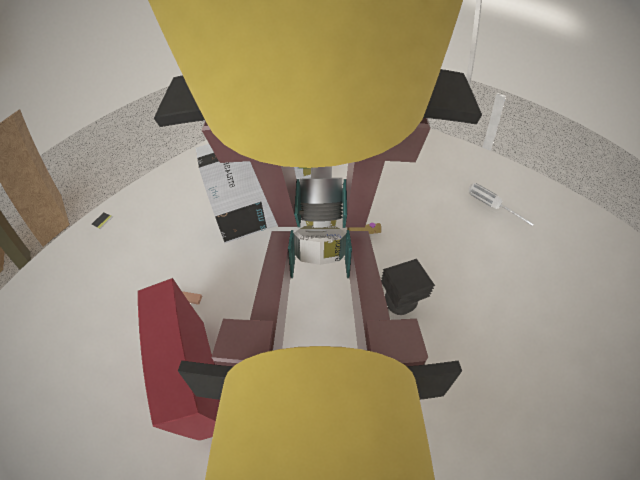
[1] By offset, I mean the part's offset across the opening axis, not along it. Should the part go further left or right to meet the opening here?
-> left
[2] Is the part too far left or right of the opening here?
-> right
